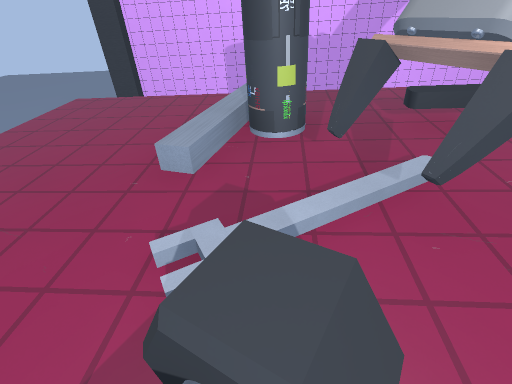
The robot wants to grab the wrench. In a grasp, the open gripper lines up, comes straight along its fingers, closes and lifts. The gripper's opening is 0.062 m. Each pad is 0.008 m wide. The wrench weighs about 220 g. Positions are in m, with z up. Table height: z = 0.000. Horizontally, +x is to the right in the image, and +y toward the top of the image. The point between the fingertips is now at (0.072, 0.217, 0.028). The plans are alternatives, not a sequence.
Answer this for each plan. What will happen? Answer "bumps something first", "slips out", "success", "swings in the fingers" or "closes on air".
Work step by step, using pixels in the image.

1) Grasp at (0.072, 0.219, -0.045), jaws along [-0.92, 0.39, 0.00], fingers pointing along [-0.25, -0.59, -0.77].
Open fingertips: (312, 238) and (406, 259)
Their height above the table: -0.045 m
Way in: a finger hits the wrench at (426, 156).
Answer: bumps something first

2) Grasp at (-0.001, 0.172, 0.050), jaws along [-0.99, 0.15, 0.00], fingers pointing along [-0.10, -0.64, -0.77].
Open fingertips: (156, 158) and (313, 161)
Their height above the table: 0.050 m
Way in: clear.
Between the pads: nothing. They close 0.051 m short of it.
Answer: closes on air

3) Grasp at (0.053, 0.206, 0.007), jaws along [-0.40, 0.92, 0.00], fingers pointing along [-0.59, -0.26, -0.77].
Open fingertips: (310, 174) and (381, 229)
Their height above the table: 0.007 m
Way in: clear.
The fingers overlap it by 0.006 m from their tips.
Width at the pads: 0.015 m
Once gripped, the pads press on it about 5° from head-on.
Weight: about 220 g
Center of mass: (312, 212)
The pads can hold that.
Answer: success
